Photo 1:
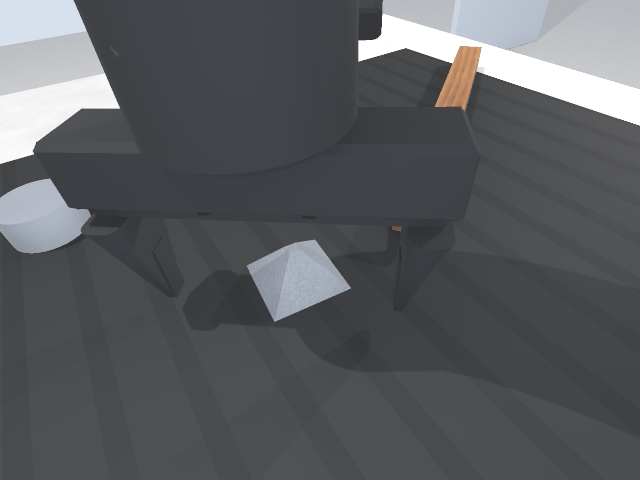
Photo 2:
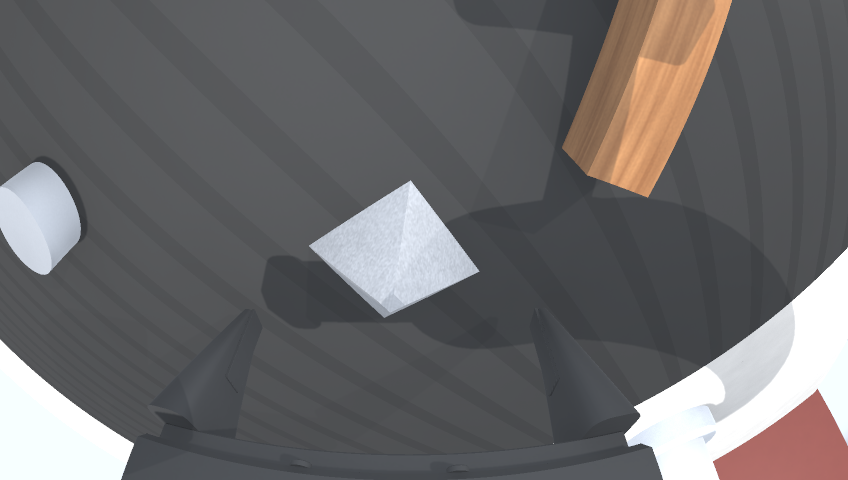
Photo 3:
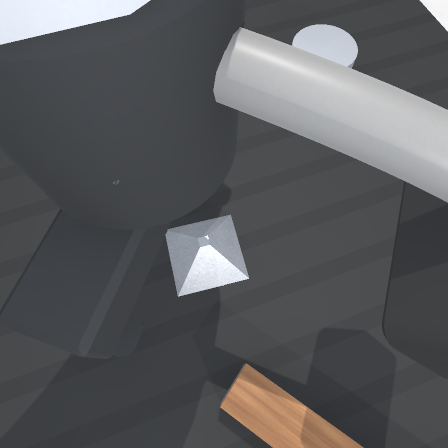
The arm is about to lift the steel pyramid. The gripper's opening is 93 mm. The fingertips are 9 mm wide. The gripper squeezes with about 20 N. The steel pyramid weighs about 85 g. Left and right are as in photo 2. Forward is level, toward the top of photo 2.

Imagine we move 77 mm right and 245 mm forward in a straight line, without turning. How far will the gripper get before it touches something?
About 46 mm
